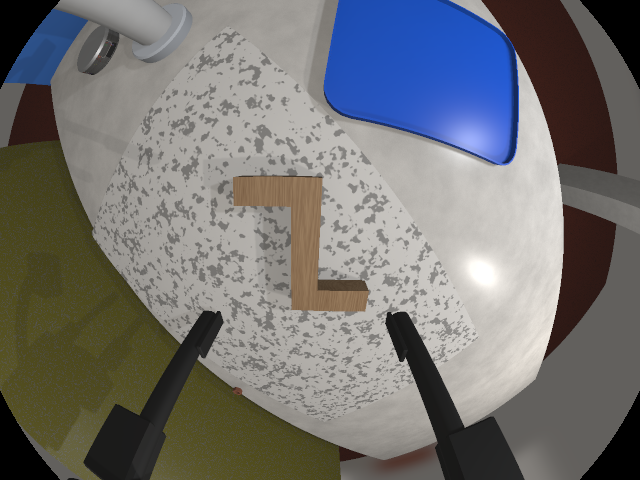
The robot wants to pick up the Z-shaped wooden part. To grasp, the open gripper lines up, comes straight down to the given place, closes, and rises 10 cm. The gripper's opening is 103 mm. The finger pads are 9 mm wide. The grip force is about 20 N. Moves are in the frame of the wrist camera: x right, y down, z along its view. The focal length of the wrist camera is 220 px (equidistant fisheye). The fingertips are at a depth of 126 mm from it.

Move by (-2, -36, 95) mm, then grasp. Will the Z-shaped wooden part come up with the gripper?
Yes.

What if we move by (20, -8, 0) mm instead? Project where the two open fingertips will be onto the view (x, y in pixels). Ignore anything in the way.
(251, 307) and (416, 303)

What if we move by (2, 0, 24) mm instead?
(237, 306) and (378, 306)

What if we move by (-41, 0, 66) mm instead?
(213, 290) and (319, 293)

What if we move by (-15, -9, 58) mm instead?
(233, 284) and (350, 285)
